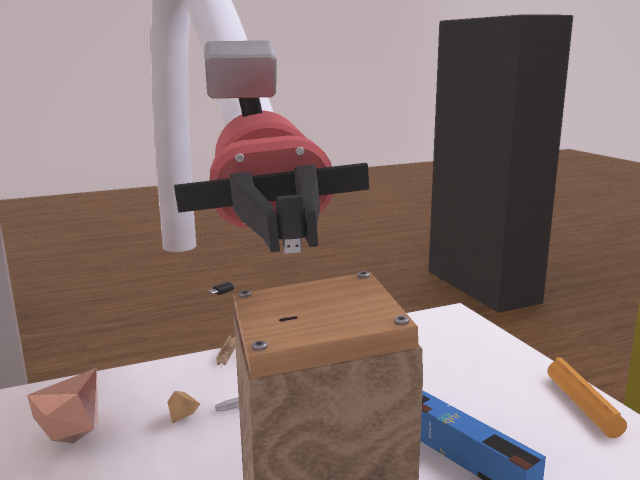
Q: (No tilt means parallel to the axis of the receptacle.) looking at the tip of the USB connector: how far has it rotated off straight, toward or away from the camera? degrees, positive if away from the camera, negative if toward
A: -5°

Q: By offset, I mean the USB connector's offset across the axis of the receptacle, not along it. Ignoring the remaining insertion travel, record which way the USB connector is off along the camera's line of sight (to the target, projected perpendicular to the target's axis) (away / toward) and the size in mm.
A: Toward, 3.6 mm

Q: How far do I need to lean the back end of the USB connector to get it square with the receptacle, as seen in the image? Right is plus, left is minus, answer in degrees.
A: -2°

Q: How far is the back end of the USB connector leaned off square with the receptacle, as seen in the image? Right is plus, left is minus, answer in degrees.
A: 2°

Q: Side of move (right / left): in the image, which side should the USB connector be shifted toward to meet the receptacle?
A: Left

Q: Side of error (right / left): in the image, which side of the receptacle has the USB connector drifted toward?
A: Right

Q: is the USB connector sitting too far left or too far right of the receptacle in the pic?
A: too far right
